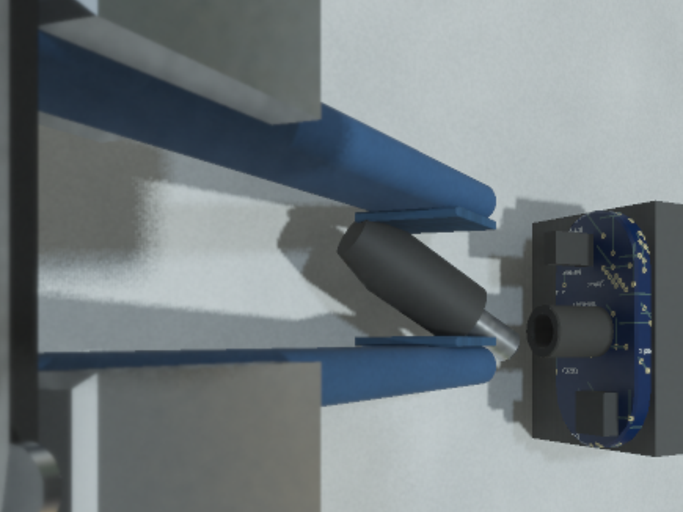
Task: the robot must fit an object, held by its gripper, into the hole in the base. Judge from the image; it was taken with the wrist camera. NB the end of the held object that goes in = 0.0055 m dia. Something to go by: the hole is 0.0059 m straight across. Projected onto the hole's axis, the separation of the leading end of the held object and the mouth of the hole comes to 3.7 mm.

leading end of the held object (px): (511, 349)
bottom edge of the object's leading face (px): (507, 359)
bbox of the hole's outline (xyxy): [531, 313, 553, 348]
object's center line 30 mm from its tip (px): (372, 249)
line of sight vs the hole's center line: 51°
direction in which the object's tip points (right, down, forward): [0.73, 0.51, 0.46]
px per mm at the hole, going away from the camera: 3.8
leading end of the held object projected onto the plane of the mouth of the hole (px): (529, 349)

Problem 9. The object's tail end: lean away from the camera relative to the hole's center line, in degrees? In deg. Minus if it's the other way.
2

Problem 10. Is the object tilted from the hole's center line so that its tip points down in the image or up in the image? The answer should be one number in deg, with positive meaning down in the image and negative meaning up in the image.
31

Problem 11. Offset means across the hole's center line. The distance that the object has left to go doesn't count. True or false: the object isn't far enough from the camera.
False
